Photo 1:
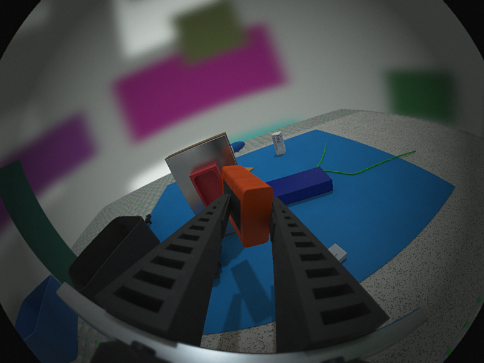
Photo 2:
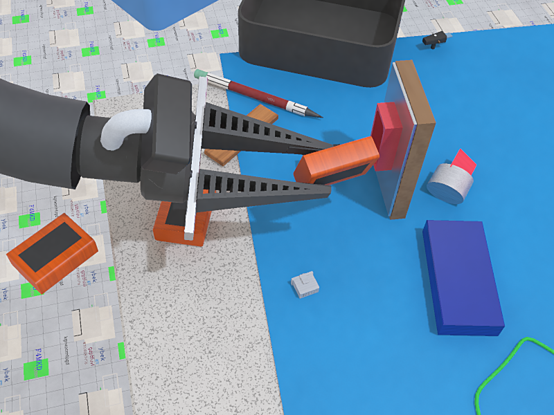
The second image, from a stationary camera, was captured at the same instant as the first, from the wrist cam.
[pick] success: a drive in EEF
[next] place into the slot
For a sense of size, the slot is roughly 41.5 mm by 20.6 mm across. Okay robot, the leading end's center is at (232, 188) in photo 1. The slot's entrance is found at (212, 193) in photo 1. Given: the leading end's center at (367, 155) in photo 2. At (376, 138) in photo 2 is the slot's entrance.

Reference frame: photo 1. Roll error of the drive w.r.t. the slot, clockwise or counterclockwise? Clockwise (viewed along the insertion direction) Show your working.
Across its leading end, its midline runs from (222, 189) to (241, 186)
Matched to the slot, that would run from (223, 192) to (241, 183)
So it's rolled about 21° clockwise
Answer: clockwise
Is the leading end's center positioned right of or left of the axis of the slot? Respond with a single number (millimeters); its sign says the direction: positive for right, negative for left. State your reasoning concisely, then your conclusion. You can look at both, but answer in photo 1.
Leading end at (232, 188), slot at (212, 193)
Gap along the axis ≈ 11.5 mm
Pushed straight in, it lands at (231, 182)
Its miss has a component of 18.6 px right
Scale that way ≈ 1.13 px/mm
Offset = 18.6 / 1.13 = 16.5 mm
Answer: 16.5
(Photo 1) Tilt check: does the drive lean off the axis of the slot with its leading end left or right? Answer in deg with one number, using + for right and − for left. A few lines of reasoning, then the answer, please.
Leading end at (232, 188)
50 mm back along its center line: (257, 219)
If it were straight, that would be at (236, 228)
The difference has a component of 20.5 px right
At about 1.79 px/mm, that's 20.5 / 1.79 = 11.5 mm
Its tail end leans asin(11.5 / 50) = 13° that way, so its leading end points left
Answer: -13
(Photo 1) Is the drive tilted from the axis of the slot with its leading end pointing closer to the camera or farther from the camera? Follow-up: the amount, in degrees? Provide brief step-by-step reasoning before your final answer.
Leading end at (232, 188)
50 mm back along its center line: (257, 219)
If it were straight, that would be at (236, 228)
The difference has a component of 7.1 px closer to the camera
At about 1.41 px/mm, that's 7.1 / 1.41 = 5.0 mm
Its tail end leans asin(5.0 / 50) = 6° that way, so its leading end points farther from the camera
Answer: farther, 6°
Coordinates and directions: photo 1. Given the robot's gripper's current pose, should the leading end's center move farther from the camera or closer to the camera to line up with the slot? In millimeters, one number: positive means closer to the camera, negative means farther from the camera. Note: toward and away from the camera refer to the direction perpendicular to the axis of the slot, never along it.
-11.8
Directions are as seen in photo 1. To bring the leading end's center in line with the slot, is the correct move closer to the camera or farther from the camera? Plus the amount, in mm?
farther, 11.8 mm
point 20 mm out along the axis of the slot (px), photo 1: (211, 205)
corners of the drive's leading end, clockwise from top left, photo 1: (221, 166), (241, 164), (241, 207), (223, 209)
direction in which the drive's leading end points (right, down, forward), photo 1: [-0.33, -0.31, 0.89]
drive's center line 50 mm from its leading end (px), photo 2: (302, 175)
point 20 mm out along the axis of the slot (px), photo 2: (349, 140)
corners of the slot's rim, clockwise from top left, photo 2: (377, 107), (384, 128), (375, 166), (369, 146)
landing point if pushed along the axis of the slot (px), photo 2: (383, 154)
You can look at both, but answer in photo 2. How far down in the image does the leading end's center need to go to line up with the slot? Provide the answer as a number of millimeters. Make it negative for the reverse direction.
-12.2
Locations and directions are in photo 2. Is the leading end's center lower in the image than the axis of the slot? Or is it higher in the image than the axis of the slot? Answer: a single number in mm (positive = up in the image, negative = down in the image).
-12.2
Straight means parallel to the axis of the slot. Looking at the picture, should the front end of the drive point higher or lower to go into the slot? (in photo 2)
lower
